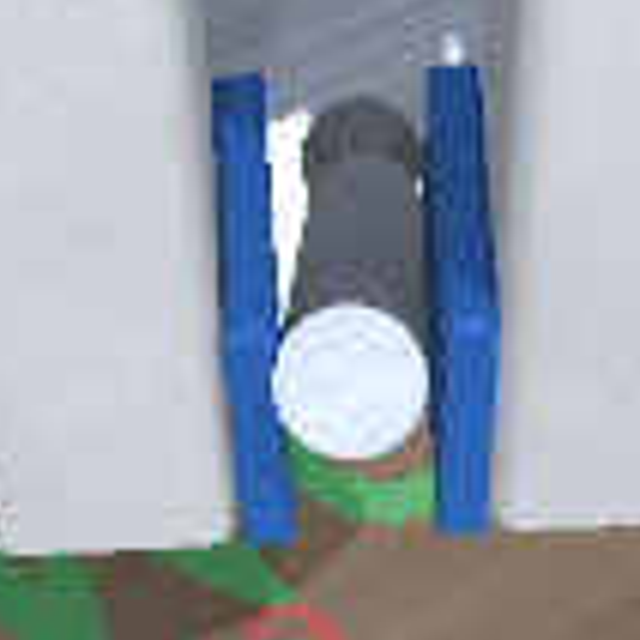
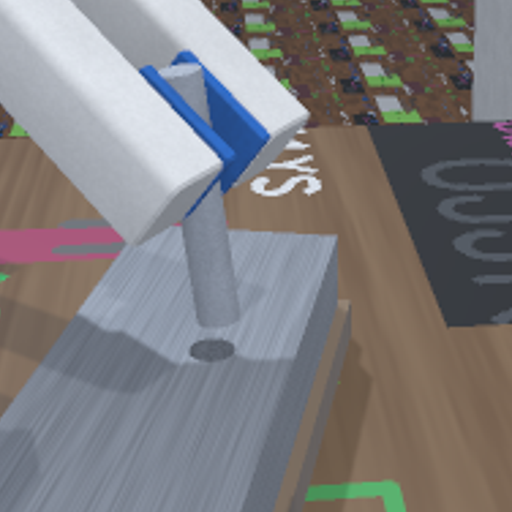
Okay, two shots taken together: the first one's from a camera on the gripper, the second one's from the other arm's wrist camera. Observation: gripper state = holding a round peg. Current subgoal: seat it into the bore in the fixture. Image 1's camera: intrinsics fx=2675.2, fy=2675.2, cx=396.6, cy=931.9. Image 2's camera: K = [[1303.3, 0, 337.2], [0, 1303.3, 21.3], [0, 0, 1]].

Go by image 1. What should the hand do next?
Tilt the round peg's rear end 2.1° right and 7.1° to the far side, pivoting on its tip. Shift the round peg 1.5 mm to the near side. Then slide it straight in.
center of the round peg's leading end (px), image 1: [365, 214]
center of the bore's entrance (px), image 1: [361, 159]
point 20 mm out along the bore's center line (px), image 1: [372, 266]
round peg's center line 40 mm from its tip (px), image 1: [350, 378]
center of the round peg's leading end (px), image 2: [219, 318]
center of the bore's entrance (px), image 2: [212, 349]
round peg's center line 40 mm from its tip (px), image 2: [179, 75]
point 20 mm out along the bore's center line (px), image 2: [208, 233]
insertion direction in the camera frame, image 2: [0.00, 0.97, 0.25]
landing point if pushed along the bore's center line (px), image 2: [219, 352]
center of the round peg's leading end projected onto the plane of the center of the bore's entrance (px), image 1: [362, 184]
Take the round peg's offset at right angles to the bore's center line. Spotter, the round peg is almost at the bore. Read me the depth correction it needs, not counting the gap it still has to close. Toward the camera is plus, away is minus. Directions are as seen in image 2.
-0.8 mm
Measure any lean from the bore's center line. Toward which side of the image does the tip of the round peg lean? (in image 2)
Right
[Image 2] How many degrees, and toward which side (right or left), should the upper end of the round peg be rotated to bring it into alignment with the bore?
7.2° to the right
